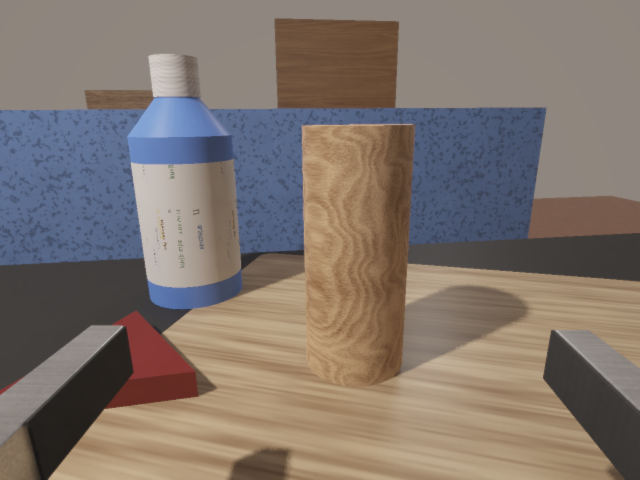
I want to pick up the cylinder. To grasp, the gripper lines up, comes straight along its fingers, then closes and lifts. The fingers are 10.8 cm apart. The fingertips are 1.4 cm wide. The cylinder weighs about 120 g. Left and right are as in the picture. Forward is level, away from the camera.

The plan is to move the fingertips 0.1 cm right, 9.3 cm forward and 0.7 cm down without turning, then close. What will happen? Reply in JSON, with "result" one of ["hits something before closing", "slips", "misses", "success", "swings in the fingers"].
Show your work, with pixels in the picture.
Open fingertips: (219, 258) and (441, 259)
Their height above the table: 4.9 cm
Way in: clear.
The fingers overlap it by 3.1 cm from their tips.
Width at the pads: 4.7 cm
Once gripped, the pads press on it head-on.
Weight: about 120 g
Center of mass: (355, 250)
The pads can hold that.
Answer: {"result": "success"}
